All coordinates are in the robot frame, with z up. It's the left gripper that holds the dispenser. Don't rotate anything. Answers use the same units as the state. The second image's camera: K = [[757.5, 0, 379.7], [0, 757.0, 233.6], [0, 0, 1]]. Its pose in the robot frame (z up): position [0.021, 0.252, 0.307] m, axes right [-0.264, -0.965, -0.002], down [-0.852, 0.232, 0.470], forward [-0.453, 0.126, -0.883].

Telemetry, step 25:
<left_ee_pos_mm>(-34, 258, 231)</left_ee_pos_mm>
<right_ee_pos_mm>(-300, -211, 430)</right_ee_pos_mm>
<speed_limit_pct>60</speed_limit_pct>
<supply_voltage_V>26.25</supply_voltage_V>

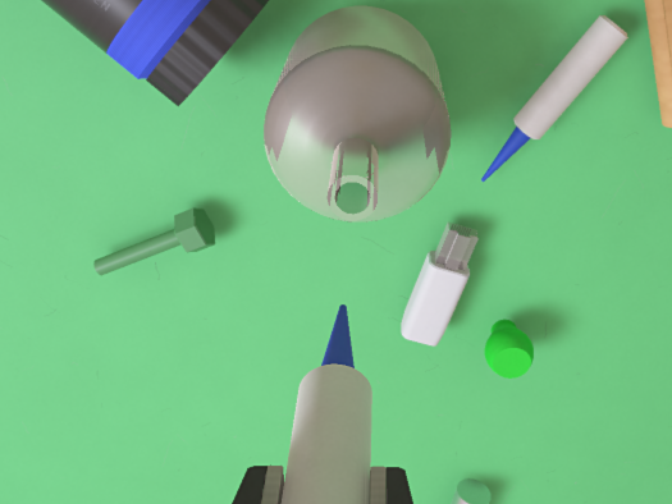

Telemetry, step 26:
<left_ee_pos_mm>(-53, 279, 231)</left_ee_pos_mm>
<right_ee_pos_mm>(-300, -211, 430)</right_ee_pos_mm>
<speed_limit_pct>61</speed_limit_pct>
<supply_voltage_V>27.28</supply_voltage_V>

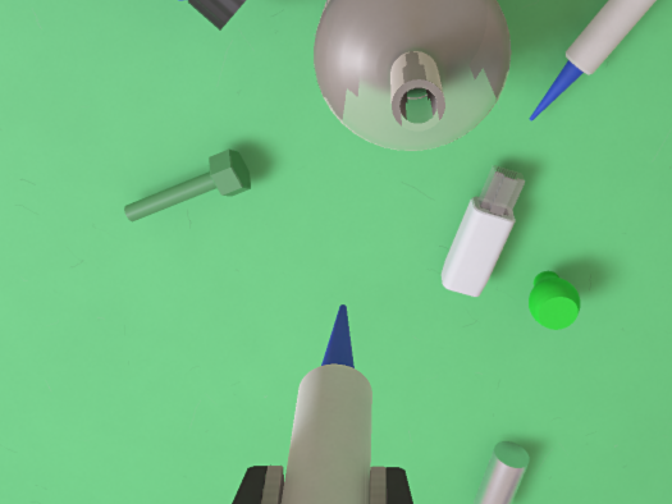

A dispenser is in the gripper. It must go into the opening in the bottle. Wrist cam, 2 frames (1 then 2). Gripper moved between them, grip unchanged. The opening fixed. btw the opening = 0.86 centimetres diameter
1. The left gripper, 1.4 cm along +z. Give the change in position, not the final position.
(0, 0, 14)
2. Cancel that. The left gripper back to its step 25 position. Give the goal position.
(-34, 258, 231)
